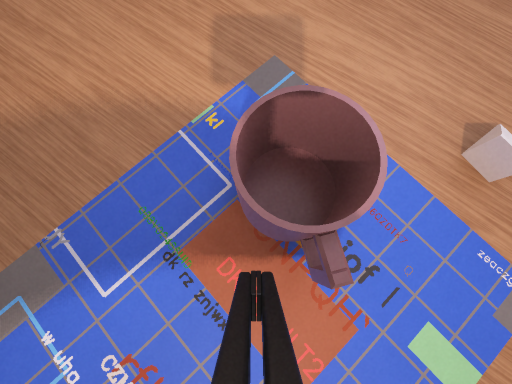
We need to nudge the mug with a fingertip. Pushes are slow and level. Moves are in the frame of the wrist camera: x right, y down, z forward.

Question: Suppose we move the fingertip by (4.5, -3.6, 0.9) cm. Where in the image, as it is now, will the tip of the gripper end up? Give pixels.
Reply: (339, 210)

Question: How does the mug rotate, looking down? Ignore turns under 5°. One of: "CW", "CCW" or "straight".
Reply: CCW

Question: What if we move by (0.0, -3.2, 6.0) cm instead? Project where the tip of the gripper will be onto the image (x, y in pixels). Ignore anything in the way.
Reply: (256, 210)

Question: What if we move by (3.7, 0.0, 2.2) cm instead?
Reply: (318, 269)

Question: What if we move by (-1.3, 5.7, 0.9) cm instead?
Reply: (232, 383)

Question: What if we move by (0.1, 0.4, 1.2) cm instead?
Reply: (258, 281)
